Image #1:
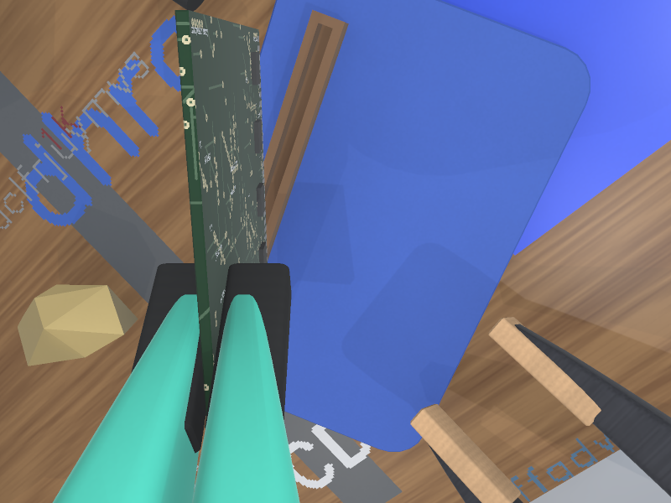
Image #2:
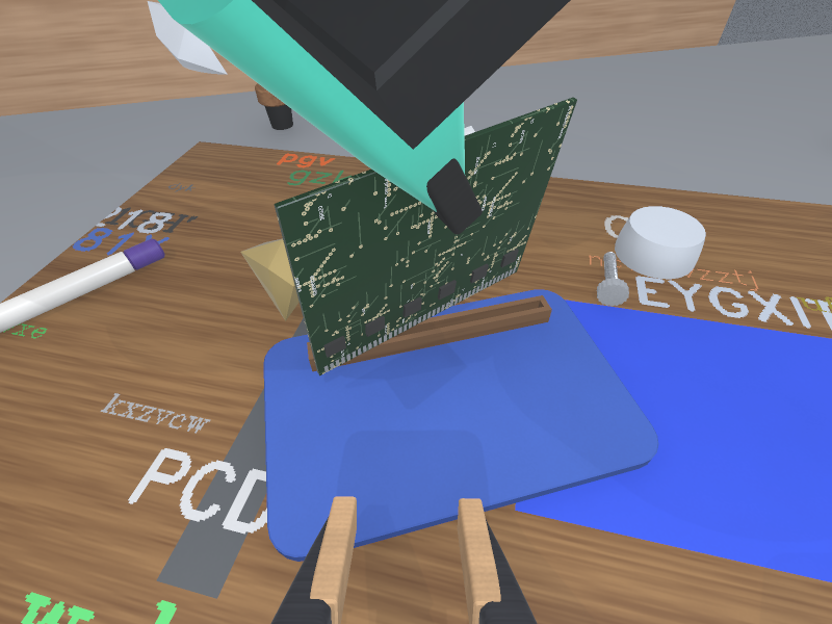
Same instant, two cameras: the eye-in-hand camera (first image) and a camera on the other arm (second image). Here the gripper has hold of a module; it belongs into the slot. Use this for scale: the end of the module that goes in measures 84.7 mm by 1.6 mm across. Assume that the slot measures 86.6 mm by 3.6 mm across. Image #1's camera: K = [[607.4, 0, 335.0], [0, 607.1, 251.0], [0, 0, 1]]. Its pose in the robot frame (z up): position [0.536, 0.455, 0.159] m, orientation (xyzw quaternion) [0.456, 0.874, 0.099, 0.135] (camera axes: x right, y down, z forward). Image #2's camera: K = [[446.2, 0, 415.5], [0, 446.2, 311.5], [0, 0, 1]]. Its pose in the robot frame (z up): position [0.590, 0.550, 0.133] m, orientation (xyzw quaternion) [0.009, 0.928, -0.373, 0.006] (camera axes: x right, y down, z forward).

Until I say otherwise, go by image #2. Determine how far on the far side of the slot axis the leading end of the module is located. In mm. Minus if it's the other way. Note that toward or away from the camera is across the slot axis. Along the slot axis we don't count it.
-1

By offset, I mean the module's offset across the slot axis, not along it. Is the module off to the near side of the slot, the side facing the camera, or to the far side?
near

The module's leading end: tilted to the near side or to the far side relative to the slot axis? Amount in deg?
7° to the far side

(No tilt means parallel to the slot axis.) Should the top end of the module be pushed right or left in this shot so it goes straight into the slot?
Left.

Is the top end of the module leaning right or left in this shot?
Right.

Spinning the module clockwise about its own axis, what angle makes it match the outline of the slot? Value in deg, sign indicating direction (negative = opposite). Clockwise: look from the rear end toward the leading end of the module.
20

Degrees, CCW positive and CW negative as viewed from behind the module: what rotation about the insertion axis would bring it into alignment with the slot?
-20°

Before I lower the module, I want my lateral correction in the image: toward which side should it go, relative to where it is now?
The right.

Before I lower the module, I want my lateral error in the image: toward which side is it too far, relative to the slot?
The left.
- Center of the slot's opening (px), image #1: [268, 197]
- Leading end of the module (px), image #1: [262, 212]
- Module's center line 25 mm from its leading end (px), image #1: [248, 242]
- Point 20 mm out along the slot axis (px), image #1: [246, 216]
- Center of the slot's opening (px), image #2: [432, 325]
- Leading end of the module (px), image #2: [426, 317]
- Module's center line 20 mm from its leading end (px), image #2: [431, 281]
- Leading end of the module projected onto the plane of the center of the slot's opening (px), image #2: [426, 328]
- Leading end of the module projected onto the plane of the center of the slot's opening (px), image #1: [268, 207]
